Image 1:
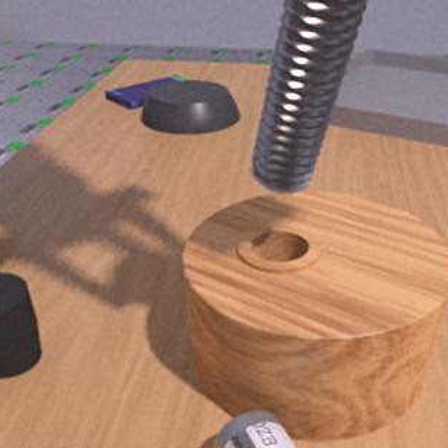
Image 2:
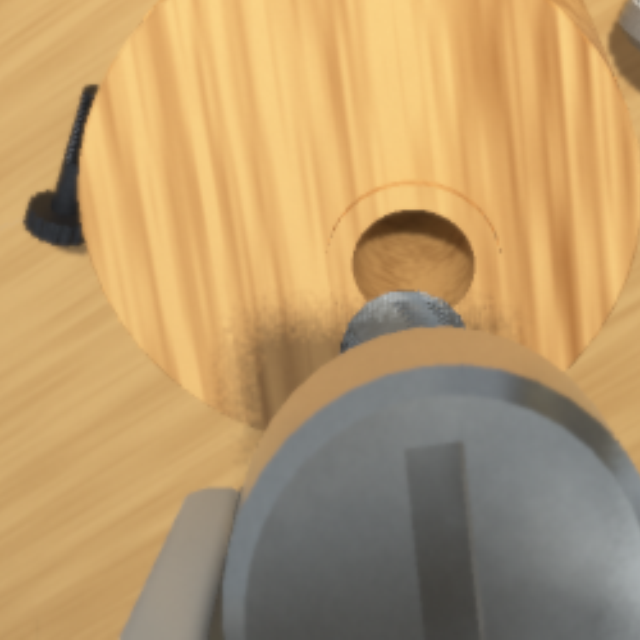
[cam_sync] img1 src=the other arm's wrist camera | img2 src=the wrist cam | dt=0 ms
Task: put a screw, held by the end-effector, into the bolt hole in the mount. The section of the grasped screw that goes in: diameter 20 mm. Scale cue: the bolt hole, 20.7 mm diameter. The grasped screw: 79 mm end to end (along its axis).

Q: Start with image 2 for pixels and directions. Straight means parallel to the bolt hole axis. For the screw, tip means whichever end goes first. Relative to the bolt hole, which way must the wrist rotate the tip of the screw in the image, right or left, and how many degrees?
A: Right, 4 degrees

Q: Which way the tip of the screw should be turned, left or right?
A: It should be turned to the right.

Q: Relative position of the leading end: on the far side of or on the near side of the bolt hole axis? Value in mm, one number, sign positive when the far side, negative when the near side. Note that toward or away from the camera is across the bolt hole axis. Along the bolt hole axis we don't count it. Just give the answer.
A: +0.8

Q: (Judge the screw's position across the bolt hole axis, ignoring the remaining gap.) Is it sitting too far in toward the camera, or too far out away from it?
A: Too far out away from it

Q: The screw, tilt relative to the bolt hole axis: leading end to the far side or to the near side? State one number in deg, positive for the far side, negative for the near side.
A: +18

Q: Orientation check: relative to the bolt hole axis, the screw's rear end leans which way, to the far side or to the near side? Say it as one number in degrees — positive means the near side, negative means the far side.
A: +18
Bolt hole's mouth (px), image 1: [279, 245]
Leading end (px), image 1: [280, 174]
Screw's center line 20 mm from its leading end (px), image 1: [295, 117]
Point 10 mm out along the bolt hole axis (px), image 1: [280, 219]
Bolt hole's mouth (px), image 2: [413, 265]
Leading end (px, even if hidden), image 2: [405, 355]
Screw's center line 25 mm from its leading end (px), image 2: [414, 407]
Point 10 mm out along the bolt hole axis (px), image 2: [412, 296]
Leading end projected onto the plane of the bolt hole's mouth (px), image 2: [409, 269]
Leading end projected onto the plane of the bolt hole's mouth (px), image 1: [279, 244]

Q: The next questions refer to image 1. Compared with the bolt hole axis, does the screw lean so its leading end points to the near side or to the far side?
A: Far side
